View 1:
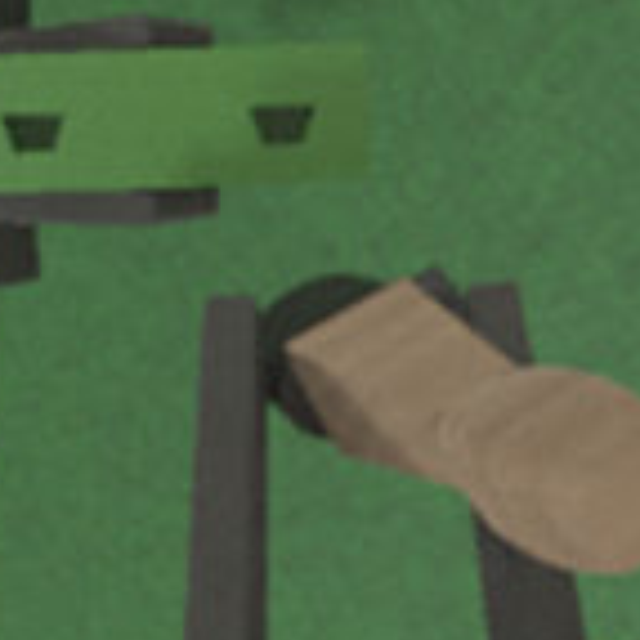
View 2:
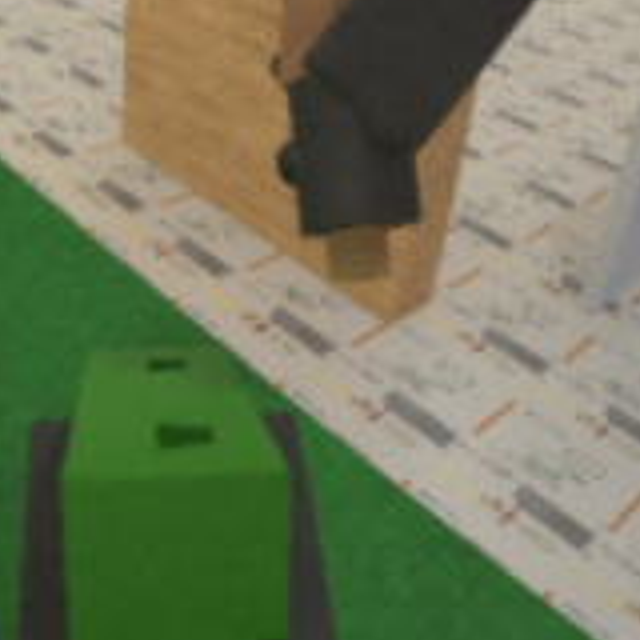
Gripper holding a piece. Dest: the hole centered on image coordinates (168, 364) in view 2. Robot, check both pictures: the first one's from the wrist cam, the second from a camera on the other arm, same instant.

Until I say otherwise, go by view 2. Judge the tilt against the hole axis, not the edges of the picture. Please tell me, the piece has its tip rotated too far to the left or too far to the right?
Too far to the right.

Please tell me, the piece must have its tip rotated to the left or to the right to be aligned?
To the left.

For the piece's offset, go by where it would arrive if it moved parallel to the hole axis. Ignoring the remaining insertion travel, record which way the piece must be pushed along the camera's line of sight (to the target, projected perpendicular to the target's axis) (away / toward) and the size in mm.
Toward, 5.1 mm

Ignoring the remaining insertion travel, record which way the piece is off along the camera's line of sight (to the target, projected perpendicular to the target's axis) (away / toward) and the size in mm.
Away, 5.1 mm

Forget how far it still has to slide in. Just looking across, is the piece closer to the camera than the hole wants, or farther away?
farther away

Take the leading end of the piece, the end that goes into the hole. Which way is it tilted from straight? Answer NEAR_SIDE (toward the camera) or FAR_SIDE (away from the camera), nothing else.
NEAR_SIDE

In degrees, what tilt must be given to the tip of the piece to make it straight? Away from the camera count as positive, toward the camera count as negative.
+9°

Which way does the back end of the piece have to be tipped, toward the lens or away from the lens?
Toward the lens

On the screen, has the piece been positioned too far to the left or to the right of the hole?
It has been positioned too far to the right.

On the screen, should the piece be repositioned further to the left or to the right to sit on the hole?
It should be repositioned further to the left.

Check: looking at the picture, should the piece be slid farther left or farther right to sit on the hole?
Farther left
